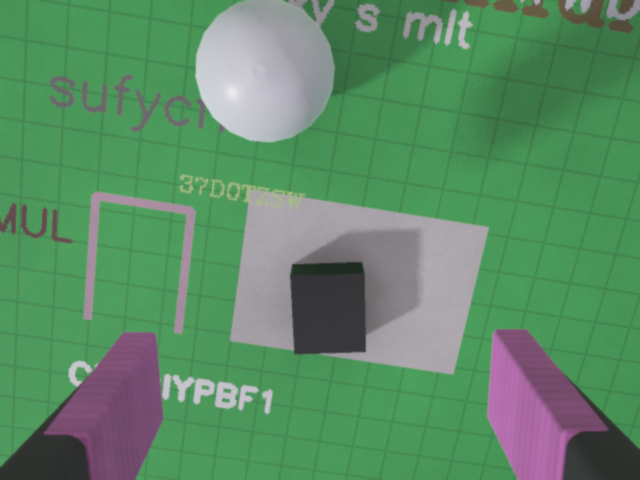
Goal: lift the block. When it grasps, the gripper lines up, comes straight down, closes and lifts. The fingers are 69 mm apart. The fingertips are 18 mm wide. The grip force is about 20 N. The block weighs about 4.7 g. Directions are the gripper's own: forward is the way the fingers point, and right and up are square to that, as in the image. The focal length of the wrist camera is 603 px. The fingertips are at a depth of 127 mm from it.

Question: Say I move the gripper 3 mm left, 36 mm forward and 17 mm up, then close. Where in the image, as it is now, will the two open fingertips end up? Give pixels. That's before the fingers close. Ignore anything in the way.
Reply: [180, 249] and [445, 247]

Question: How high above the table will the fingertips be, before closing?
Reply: 16 mm

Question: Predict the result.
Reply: The fingers miss it, and close on air.

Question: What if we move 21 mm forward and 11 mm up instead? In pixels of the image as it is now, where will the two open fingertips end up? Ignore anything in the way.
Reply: [179, 292] and [469, 290]

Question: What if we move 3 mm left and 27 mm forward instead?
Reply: [174, 326] and [447, 324]
